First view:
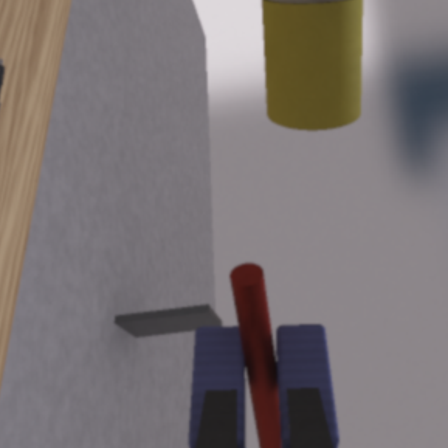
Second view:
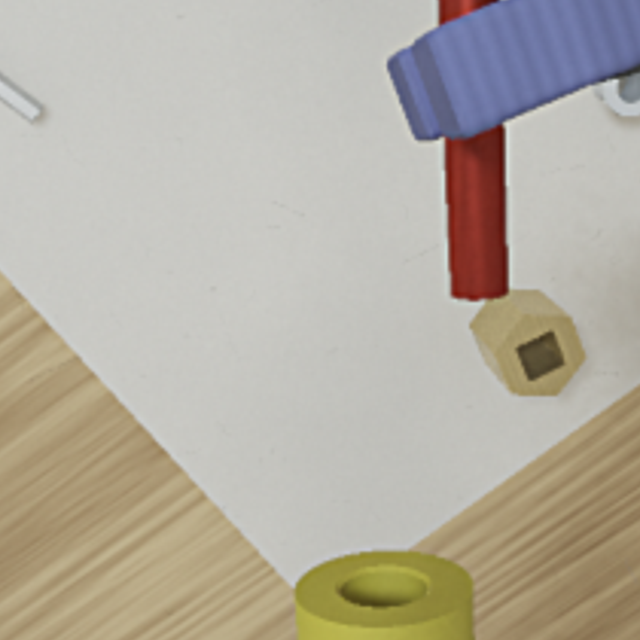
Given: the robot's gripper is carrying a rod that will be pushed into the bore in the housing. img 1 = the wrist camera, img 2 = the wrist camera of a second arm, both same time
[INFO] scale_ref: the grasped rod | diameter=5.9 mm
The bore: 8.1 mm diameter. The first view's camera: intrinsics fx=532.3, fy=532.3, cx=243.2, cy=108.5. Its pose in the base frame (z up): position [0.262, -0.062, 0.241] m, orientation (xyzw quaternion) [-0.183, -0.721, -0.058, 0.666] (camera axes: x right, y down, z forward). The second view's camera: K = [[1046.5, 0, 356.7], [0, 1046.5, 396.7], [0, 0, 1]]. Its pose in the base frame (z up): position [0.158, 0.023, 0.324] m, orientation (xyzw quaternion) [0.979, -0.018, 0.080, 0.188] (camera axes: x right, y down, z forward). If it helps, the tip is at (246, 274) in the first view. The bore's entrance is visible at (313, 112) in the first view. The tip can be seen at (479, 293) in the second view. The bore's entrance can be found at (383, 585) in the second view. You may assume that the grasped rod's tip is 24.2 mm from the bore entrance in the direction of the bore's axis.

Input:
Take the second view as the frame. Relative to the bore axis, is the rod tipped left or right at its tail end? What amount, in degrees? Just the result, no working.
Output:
1 deg left

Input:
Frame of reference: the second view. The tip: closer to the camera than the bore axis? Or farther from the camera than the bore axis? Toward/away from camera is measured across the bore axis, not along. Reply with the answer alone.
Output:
Farther

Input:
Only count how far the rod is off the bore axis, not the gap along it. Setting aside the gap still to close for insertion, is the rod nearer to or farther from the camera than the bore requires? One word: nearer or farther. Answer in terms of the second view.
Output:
farther

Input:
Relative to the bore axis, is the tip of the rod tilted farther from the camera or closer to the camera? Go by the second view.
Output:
Farther

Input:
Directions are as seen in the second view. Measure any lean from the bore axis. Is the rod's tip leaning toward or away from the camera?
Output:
It's leaning away from the camera.
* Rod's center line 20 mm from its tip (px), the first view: (260, 359)
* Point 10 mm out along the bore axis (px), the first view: (314, 162)
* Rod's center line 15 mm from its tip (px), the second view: (474, 139)
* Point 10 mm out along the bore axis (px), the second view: (379, 482)
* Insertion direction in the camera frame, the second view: [0.05, 0.97, 0.25]
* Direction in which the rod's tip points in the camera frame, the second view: [0.07, 0.94, 0.32]
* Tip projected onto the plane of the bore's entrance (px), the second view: (483, 521)
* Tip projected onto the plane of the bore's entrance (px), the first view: (237, 146)
